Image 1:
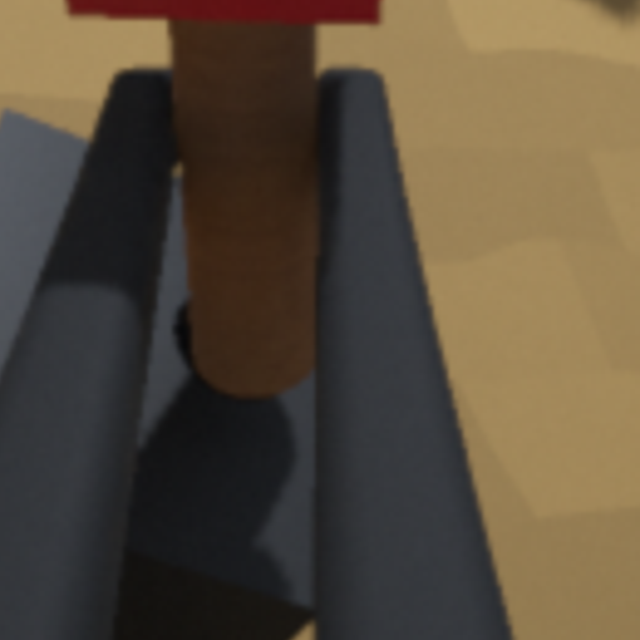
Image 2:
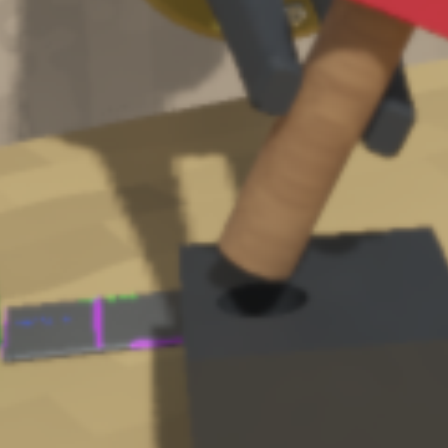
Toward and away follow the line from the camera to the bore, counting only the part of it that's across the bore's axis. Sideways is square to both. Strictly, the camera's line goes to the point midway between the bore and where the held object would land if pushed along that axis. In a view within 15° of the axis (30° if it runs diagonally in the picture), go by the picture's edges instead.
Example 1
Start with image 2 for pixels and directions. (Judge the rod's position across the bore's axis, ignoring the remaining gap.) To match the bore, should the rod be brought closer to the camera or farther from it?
Closer
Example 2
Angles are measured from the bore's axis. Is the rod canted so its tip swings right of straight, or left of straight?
Left
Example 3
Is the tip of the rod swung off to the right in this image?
No.
